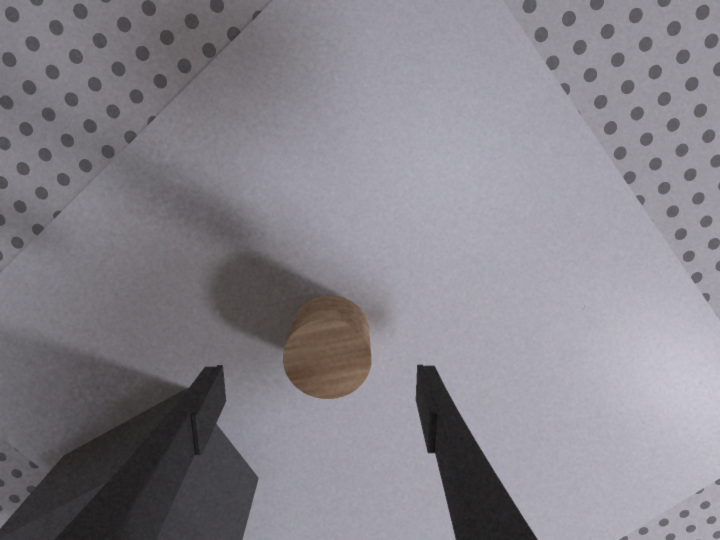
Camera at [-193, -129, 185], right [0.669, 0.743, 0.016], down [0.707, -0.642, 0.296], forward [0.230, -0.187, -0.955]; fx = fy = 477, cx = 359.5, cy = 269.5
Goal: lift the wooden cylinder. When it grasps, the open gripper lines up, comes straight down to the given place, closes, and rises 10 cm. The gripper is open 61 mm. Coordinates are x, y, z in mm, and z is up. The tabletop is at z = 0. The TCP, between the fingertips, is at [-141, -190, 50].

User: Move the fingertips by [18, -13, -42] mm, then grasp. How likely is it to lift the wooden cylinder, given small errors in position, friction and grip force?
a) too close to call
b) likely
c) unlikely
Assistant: a

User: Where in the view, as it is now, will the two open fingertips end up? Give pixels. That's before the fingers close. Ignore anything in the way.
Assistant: [261, 376] and [407, 376]

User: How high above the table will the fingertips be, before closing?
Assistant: 7 mm
